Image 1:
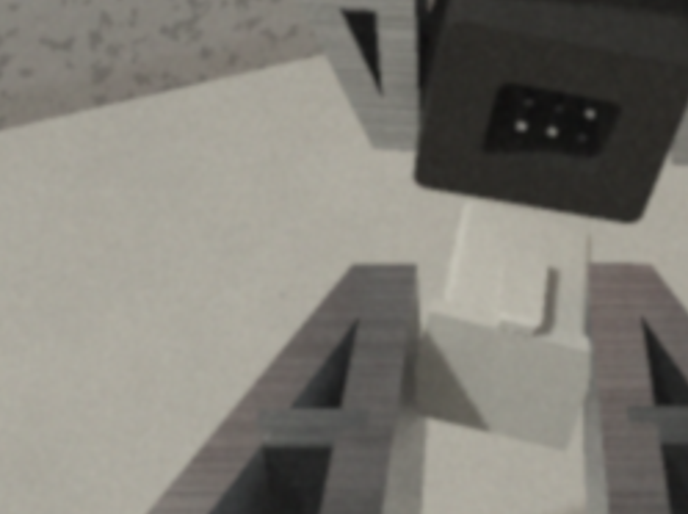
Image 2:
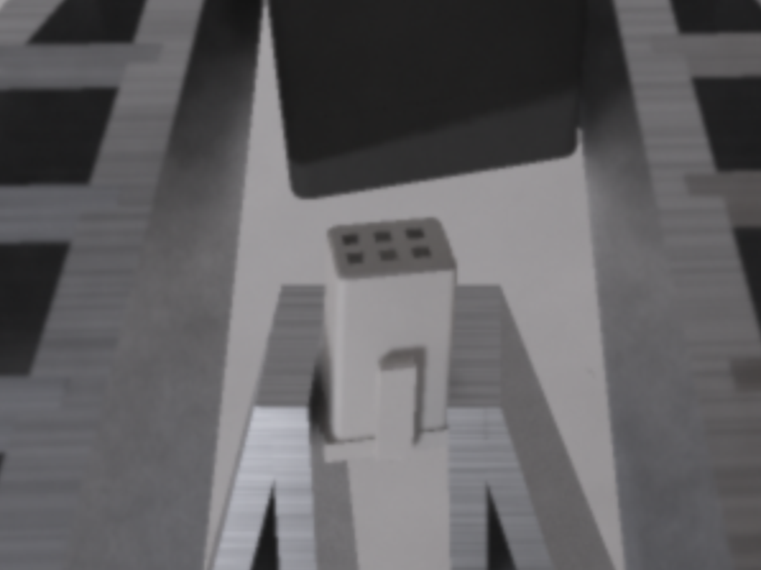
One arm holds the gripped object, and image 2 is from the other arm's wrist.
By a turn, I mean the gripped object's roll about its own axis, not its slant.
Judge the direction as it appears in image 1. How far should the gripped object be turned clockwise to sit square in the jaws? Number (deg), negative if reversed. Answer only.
-15
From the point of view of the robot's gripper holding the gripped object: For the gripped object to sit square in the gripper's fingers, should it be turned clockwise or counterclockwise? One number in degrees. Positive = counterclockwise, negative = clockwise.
15
